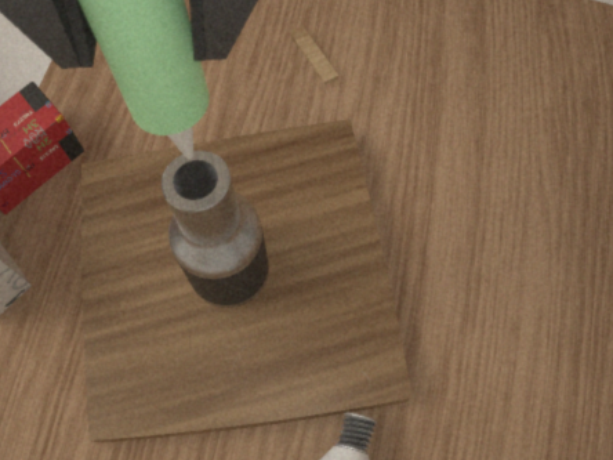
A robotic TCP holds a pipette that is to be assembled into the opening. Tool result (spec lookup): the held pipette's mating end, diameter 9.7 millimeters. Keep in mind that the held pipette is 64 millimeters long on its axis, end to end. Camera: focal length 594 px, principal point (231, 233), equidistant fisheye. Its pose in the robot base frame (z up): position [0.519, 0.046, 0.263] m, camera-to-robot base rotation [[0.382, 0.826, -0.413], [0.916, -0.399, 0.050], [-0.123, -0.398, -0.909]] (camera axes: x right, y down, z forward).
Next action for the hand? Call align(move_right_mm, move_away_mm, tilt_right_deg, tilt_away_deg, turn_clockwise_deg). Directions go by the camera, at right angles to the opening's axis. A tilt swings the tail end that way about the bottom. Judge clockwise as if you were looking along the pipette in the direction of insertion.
align(-0.7, -0.7, 0, 0, 0)
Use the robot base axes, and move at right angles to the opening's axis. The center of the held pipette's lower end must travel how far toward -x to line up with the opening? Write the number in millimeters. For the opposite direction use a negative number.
-0.7
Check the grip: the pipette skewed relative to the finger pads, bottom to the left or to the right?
right
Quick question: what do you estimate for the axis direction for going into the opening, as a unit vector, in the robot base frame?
[0.00, 0.00, -1.00]
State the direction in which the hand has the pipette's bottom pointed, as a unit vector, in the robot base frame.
[0.00, 0.00, -1.00]
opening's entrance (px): (195, 179)
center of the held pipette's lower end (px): (189, 155)
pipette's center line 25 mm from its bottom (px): (167, 95)
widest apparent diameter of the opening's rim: 46 px
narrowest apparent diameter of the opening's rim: 39 px
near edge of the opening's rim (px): (202, 198)
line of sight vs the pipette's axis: 33 deg
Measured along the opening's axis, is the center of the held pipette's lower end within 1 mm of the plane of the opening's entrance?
no
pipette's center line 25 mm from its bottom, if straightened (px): (167, 95)
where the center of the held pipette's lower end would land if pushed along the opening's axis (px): (196, 176)
